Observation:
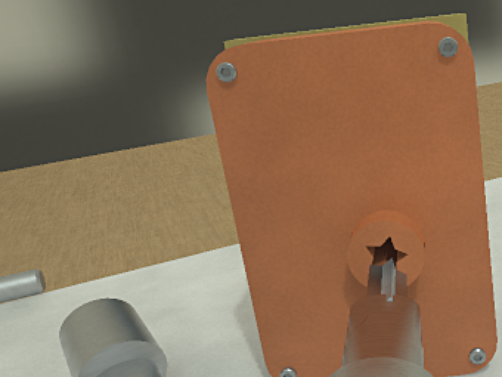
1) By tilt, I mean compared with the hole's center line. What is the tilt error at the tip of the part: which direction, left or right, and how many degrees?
Left, 2°
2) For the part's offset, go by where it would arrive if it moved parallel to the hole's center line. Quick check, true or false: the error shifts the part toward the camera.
False
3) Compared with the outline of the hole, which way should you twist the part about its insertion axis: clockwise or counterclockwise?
Twist it counterclockwise.
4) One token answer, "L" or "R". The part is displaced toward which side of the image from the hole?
R
